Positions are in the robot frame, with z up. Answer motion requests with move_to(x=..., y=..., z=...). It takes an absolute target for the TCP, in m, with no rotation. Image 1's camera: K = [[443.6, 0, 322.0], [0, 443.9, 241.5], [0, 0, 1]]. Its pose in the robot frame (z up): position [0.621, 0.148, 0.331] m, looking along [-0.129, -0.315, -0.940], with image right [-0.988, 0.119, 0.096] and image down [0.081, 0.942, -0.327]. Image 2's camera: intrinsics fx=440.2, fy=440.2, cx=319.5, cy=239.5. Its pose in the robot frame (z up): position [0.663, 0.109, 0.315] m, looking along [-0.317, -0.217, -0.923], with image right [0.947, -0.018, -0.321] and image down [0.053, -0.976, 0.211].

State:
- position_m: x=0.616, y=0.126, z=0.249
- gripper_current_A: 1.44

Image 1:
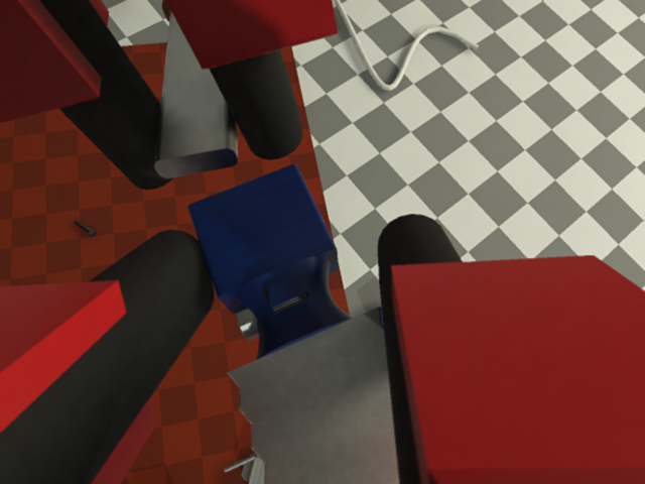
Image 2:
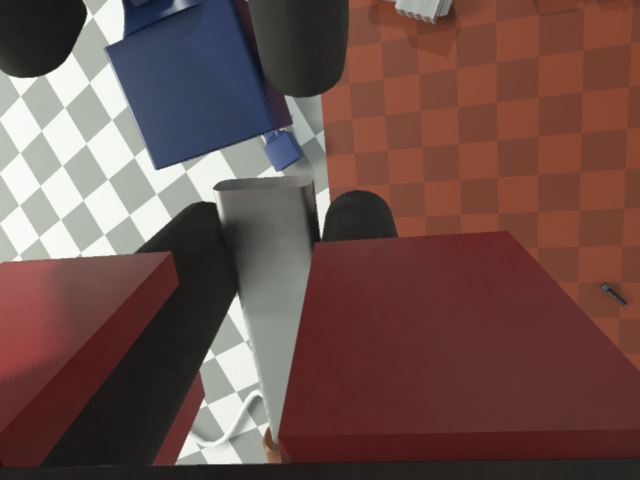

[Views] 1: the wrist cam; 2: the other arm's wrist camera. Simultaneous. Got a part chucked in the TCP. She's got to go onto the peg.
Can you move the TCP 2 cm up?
move_to(x=0.616, y=0.126, z=0.269)
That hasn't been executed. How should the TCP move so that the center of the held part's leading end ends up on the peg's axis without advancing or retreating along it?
move_to(x=0.625, y=0.124, z=0.256)
